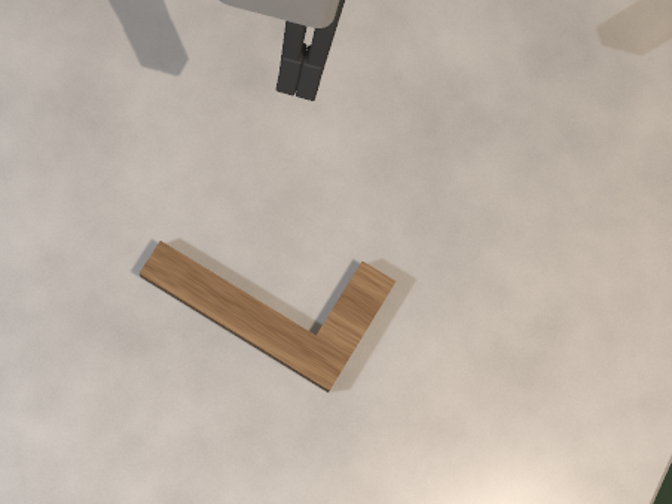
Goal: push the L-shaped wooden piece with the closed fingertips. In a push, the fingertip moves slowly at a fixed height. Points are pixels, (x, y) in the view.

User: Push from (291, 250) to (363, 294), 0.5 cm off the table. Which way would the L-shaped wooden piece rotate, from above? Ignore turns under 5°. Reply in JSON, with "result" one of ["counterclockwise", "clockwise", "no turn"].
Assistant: {"result": "clockwise"}
